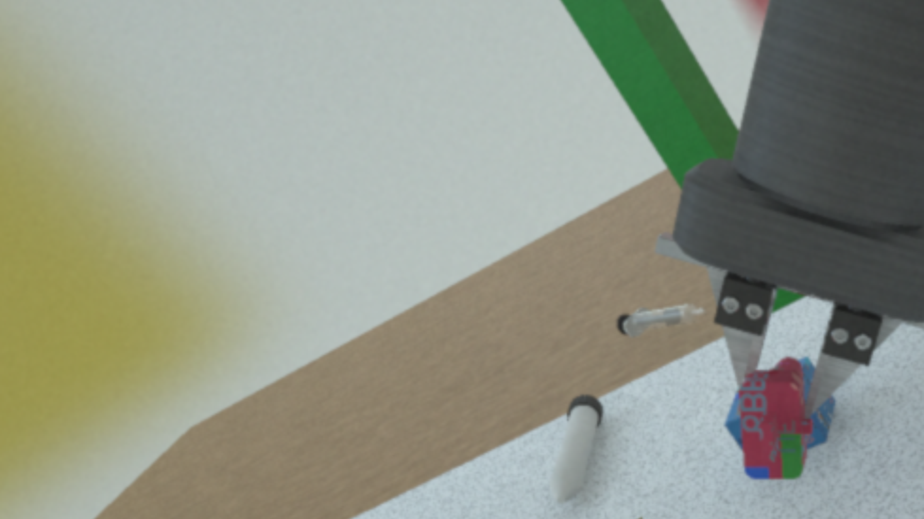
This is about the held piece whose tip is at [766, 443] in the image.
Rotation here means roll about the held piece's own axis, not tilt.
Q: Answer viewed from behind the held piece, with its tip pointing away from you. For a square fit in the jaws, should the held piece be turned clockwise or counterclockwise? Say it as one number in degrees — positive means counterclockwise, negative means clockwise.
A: 17
